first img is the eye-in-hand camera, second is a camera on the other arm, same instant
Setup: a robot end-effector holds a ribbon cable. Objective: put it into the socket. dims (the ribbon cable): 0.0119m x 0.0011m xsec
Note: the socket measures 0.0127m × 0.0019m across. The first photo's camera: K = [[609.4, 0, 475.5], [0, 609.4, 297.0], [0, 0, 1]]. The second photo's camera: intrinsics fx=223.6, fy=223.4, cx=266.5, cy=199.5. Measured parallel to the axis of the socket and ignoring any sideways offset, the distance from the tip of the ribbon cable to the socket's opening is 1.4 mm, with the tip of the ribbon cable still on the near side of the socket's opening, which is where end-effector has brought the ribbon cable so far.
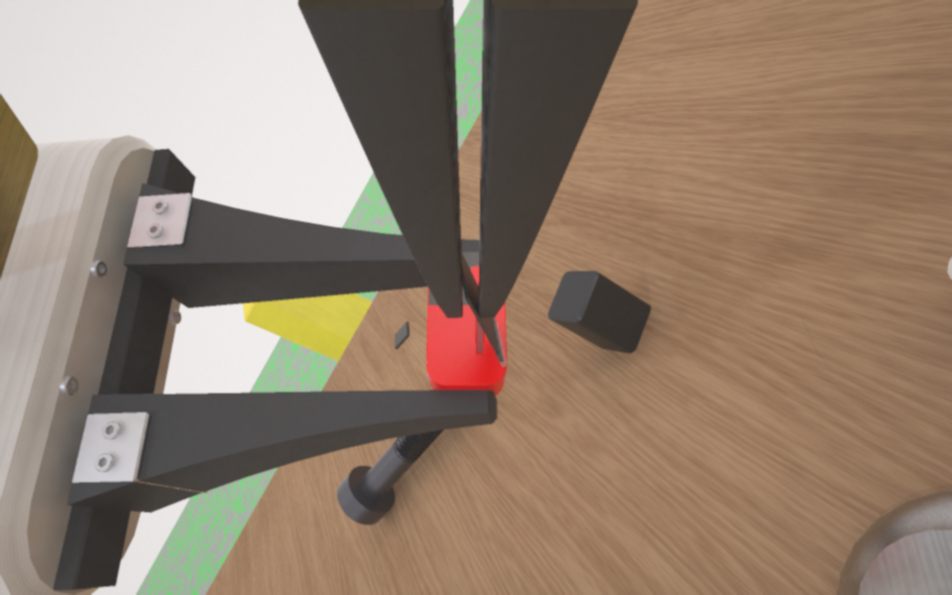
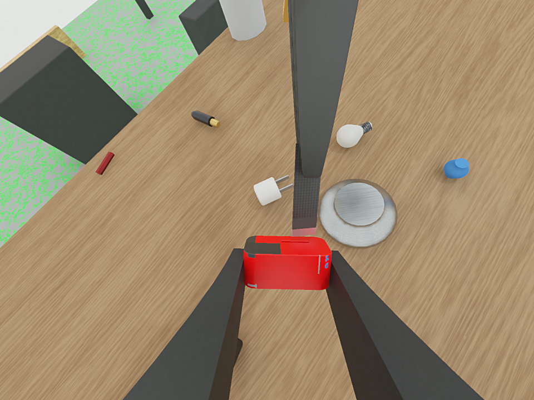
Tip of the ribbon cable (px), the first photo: (500, 345)
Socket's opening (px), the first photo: (480, 330)
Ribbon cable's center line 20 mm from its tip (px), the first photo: (485, 317)
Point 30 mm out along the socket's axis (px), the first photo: (481, 284)
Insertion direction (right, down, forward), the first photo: [0.00, 0.38, 0.92]
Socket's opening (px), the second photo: (295, 241)
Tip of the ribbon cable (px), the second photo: (303, 234)
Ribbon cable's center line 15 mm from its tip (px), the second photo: (305, 207)
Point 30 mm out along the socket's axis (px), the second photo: (297, 178)
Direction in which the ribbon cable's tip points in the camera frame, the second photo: [0.01, 0.91, 0.41]
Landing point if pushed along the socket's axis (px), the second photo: (303, 237)
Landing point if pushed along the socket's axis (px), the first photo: (499, 346)
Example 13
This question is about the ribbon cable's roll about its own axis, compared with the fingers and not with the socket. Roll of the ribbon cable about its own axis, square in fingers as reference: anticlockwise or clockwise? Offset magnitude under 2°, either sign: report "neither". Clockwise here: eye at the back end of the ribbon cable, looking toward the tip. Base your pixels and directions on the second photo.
Anticlockwise
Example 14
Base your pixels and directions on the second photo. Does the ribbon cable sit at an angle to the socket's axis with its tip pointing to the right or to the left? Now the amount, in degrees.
1° left
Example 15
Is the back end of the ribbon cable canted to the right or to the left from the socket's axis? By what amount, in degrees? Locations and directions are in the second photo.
1° right
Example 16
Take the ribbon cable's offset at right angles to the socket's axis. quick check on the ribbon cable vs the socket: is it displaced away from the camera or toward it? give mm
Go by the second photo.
away from the camera, 5.7 mm
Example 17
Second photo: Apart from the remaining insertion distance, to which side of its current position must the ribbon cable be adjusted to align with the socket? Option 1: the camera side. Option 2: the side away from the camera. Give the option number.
1
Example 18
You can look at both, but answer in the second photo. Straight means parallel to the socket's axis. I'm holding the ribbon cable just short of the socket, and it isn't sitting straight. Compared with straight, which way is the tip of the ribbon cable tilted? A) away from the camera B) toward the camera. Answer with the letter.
A
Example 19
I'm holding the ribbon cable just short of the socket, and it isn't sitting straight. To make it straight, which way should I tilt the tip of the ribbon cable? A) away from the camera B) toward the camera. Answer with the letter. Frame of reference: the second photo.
B
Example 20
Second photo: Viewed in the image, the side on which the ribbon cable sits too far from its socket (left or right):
Right
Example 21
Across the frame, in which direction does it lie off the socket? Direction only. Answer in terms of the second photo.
right
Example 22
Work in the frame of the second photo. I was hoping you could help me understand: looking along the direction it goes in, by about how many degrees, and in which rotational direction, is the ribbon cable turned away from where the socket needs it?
10° counterclockwise
